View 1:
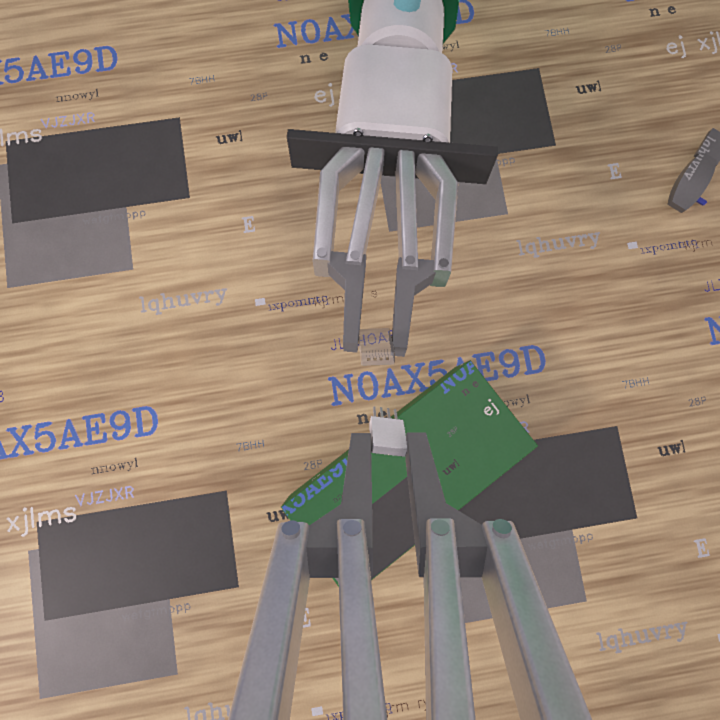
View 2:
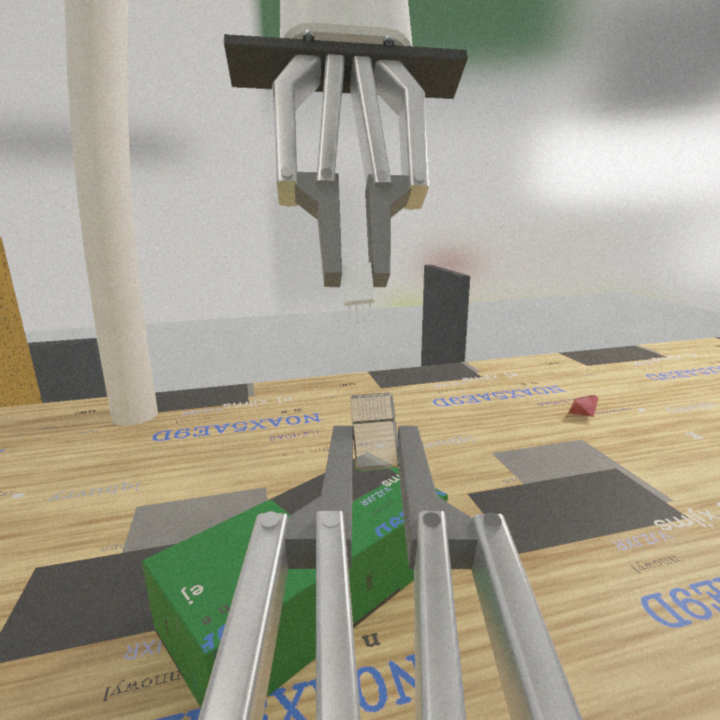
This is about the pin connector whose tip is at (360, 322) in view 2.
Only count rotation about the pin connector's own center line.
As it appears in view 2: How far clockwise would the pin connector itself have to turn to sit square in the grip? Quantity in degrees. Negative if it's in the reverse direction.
11
